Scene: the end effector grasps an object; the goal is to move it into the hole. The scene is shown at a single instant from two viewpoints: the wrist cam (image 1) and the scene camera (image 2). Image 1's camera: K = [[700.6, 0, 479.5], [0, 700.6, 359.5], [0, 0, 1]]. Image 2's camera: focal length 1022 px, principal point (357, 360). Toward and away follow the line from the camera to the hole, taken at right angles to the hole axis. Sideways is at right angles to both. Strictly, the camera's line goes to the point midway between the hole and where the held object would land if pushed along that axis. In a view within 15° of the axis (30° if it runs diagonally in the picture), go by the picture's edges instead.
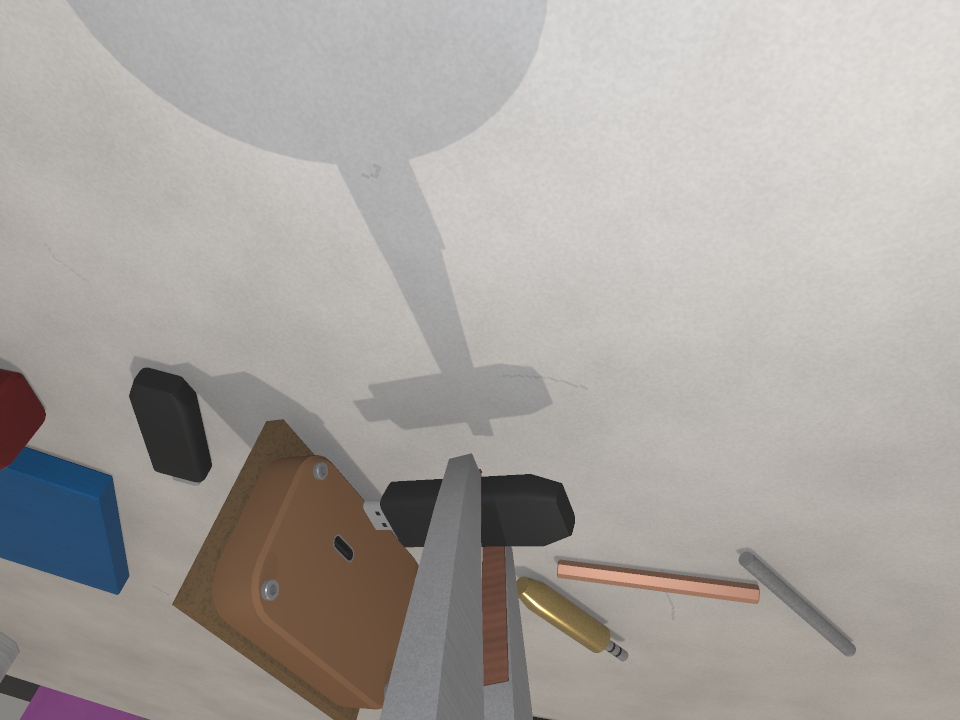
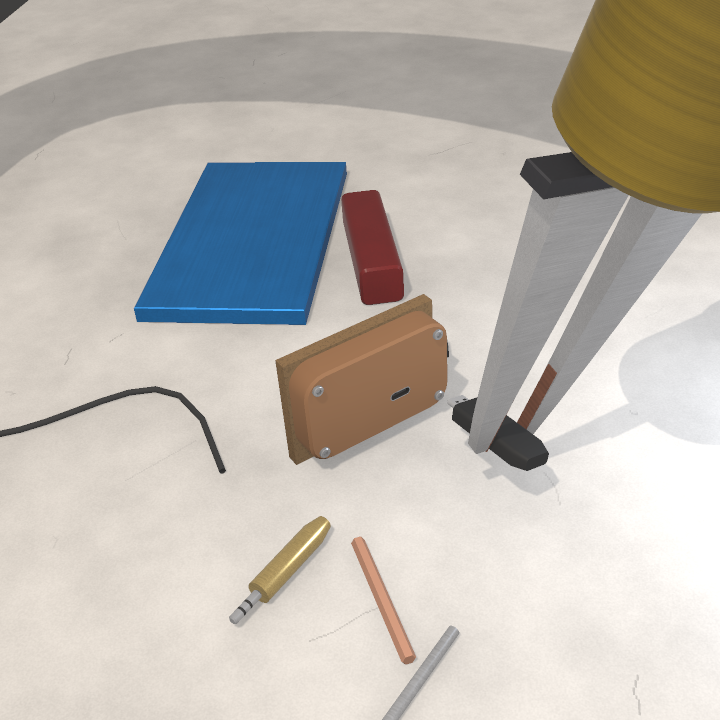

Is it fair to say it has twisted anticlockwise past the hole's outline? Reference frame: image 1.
No
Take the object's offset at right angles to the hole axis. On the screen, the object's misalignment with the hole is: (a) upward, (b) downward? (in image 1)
(a) upward
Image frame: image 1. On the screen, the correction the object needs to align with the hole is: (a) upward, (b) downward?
(b) downward
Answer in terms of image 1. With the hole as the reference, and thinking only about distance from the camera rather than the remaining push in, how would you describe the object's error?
Closer to the camera than the target
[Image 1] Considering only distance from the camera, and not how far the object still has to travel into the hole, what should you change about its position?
Move it farther from the camera
